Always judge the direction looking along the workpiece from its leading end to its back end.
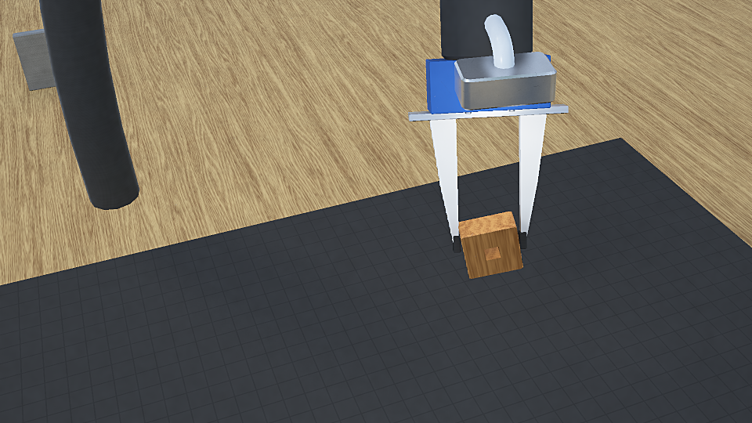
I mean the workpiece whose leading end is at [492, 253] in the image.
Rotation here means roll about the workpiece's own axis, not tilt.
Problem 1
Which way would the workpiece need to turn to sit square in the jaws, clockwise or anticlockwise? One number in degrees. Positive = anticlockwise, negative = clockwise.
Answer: -11

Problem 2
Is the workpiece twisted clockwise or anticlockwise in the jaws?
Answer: Anticlockwise
